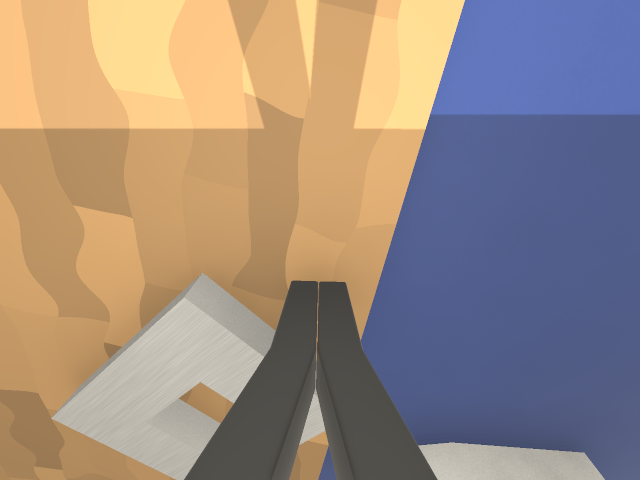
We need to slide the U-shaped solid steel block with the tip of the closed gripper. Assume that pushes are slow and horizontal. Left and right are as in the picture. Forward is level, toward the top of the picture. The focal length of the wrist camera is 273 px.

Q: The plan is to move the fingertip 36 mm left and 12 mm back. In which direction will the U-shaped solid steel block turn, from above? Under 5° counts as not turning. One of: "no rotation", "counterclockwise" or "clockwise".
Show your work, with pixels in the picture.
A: The push goes from [318, 300] to [219, 326].
In the picture, it goes mostly left.
The center of mass is at [195, 395]. Projected to the push's height, it's at [198, 389].
The push's line passes above the center of mass.
Pushing left, above the center of mass, turns it counterclockwise.
Answer: counterclockwise
